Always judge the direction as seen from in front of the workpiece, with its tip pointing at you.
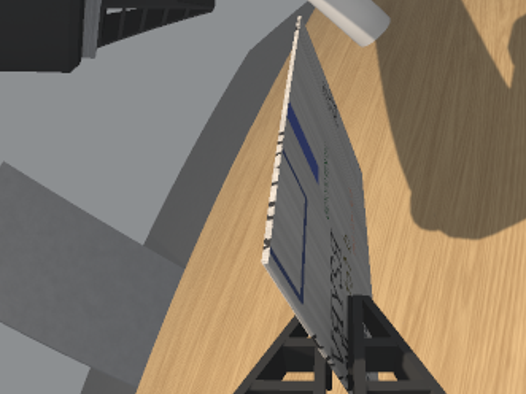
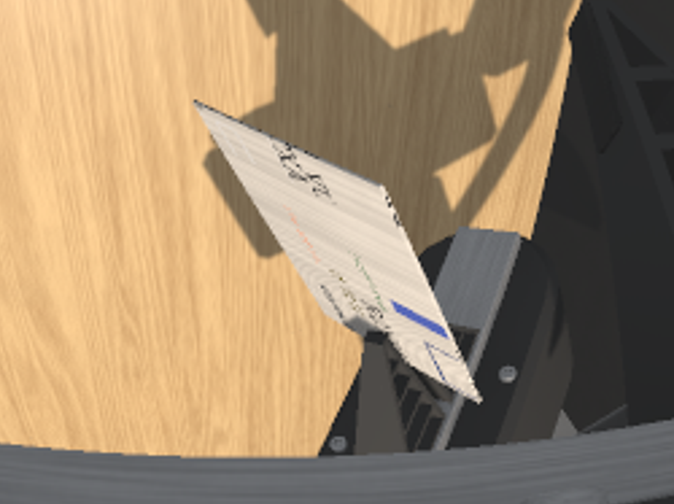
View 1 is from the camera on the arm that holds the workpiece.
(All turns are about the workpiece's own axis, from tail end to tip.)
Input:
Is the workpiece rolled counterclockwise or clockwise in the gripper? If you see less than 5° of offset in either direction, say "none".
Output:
clockwise
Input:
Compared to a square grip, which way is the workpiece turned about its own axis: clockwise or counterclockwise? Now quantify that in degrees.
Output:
clockwise, 18°
